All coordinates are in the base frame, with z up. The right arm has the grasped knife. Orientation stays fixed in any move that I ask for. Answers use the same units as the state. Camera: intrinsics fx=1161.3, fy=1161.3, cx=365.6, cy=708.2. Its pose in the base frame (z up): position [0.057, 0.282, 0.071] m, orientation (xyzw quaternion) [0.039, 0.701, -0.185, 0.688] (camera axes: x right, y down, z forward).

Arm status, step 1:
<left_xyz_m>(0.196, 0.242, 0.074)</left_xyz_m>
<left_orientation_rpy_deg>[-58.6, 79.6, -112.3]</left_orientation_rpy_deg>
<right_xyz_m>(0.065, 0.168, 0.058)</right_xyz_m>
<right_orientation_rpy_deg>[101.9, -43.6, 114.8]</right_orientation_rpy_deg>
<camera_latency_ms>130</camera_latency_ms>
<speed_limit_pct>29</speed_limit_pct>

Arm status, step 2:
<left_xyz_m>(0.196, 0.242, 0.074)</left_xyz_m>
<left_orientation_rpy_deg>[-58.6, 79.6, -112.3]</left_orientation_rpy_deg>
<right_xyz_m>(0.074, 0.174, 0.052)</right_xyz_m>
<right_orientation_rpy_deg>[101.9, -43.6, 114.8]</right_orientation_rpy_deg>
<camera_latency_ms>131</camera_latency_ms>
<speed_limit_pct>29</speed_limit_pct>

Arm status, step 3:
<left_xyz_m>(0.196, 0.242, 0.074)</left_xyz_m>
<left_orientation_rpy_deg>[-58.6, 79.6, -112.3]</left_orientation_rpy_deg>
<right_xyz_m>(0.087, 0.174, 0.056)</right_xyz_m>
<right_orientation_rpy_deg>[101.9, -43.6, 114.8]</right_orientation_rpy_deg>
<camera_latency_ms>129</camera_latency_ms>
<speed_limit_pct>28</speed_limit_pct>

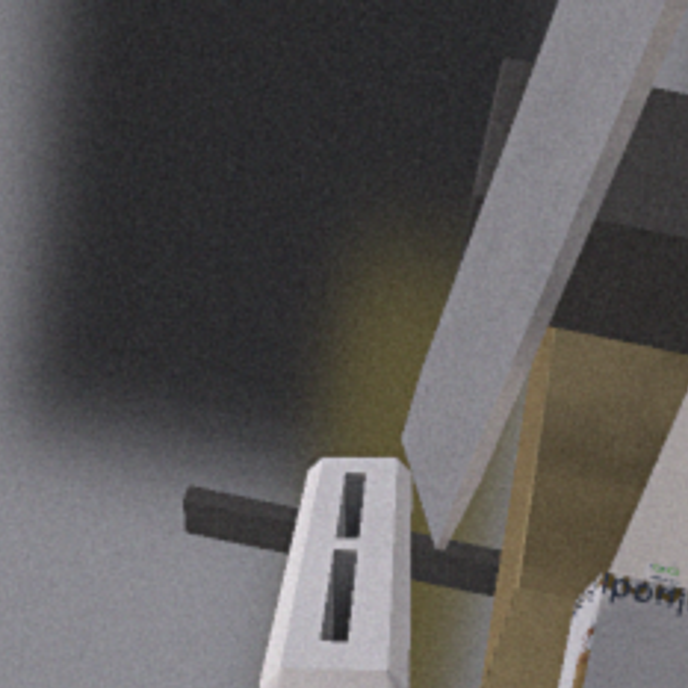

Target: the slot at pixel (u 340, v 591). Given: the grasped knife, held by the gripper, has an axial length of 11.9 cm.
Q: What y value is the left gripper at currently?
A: 0.242

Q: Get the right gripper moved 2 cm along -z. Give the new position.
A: (0.087, 0.174, 0.036)

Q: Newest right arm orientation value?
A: [101.9, -43.6, 114.8]
